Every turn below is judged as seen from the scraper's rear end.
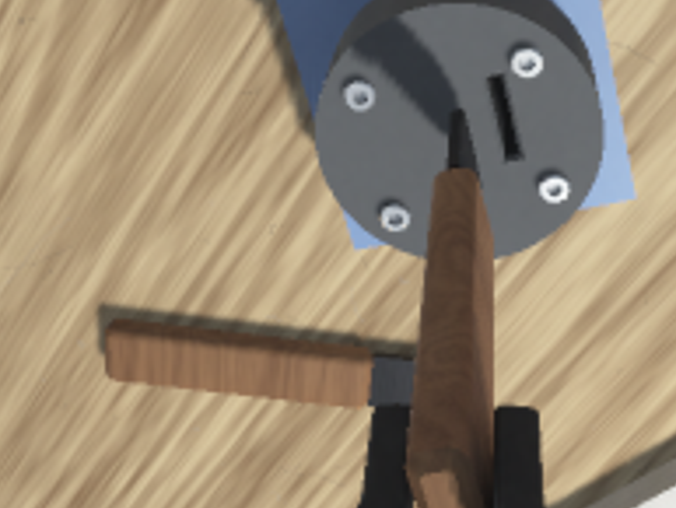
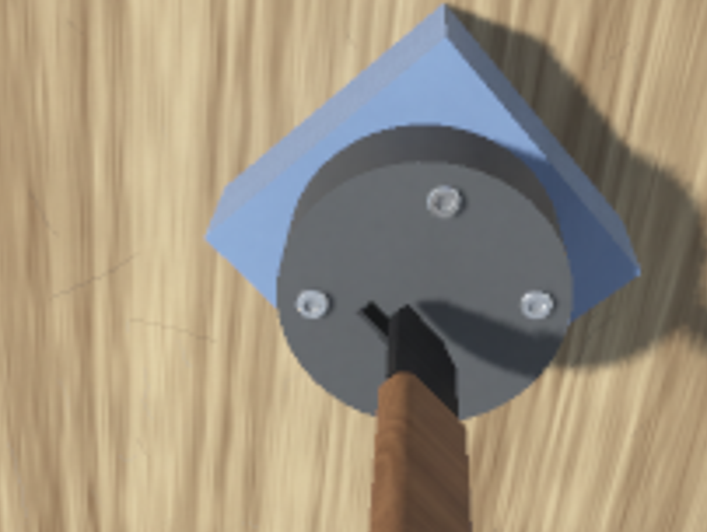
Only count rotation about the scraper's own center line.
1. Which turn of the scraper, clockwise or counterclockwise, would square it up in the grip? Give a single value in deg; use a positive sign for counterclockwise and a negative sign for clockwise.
-13
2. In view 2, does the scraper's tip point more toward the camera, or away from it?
away
